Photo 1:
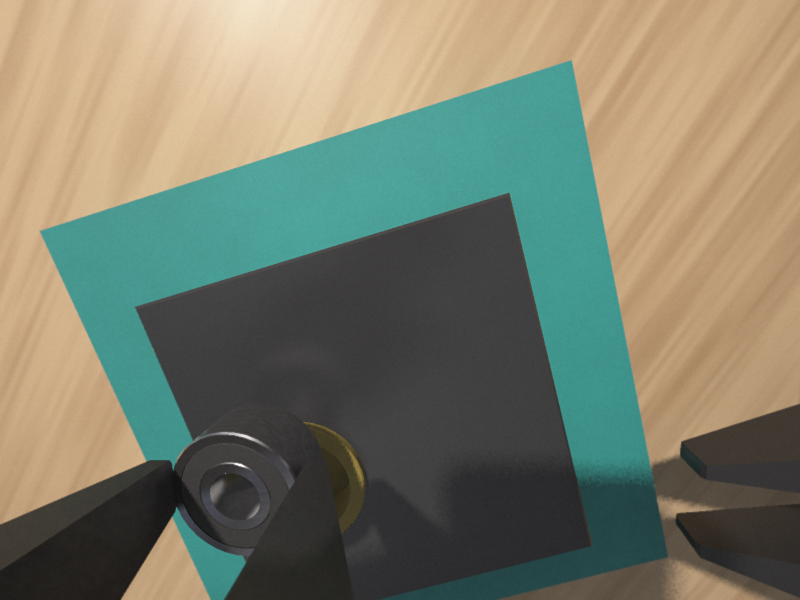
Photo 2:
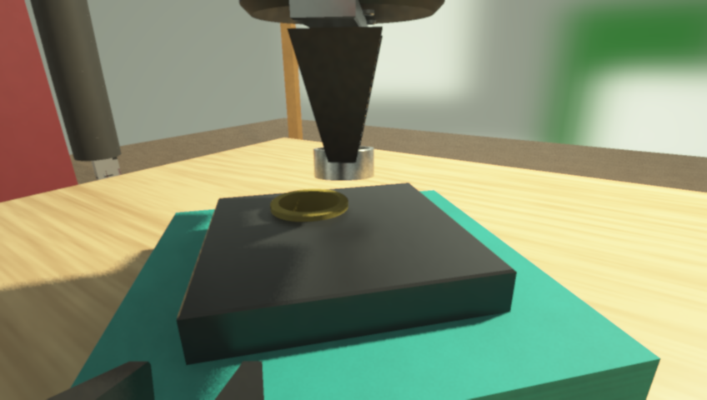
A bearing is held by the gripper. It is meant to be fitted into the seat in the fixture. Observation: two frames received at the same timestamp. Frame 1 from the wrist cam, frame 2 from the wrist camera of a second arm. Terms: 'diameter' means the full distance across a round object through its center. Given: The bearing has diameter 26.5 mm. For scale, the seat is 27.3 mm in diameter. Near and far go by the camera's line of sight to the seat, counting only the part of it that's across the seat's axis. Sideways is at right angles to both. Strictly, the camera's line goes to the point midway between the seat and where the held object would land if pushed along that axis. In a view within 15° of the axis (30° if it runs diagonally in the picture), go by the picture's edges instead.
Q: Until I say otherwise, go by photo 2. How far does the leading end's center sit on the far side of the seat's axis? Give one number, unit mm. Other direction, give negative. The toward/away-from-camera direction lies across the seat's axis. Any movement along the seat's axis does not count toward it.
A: 1.1
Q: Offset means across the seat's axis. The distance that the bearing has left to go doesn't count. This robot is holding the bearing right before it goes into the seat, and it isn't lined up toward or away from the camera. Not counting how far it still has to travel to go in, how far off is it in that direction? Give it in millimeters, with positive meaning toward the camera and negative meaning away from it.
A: -1.1 mm
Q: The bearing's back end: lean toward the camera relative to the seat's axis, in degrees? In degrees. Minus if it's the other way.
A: -8
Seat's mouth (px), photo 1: (297, 489)
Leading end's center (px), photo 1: (265, 459)
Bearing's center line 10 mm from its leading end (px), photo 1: (241, 489)
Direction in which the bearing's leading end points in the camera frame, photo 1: [0.13, -0.19, 0.97]
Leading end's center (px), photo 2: (344, 175)
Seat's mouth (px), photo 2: (309, 200)
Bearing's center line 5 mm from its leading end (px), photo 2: (344, 164)
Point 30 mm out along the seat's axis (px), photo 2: (305, 133)
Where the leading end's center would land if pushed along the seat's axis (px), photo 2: (344, 198)
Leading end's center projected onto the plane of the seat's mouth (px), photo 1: (280, 434)
